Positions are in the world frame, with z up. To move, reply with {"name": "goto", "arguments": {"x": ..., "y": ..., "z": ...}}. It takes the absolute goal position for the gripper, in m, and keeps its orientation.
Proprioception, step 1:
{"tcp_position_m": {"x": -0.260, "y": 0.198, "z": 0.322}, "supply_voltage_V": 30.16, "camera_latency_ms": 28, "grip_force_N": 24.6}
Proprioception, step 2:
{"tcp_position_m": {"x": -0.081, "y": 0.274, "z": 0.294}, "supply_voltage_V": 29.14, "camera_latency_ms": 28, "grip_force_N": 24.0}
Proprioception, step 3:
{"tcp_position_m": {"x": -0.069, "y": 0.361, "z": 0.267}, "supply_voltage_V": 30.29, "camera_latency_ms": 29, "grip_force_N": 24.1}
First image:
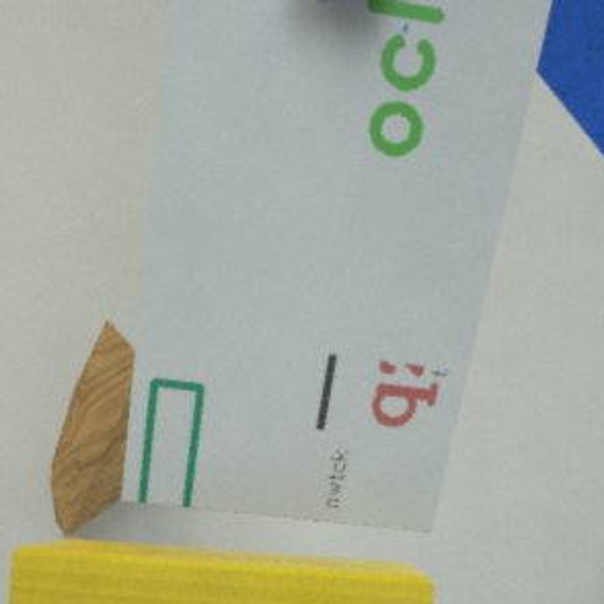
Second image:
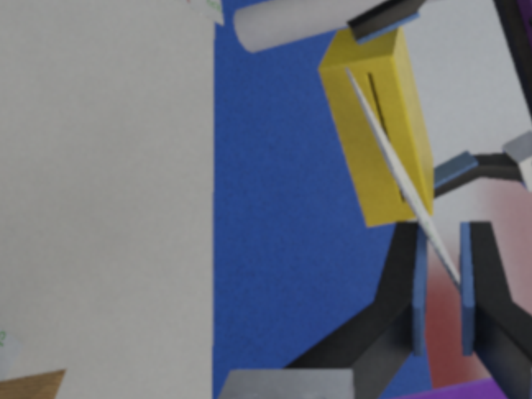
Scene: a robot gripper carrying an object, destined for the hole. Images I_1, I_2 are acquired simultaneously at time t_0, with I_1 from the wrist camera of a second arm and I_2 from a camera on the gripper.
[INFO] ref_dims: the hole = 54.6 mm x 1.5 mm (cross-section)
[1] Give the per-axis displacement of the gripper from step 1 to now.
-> {"x": 0.191, "y": 0.163, "z": -0.055}

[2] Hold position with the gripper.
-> {"name": "goto", "arguments": {"x": -0.069, "y": 0.361, "z": 0.267}}
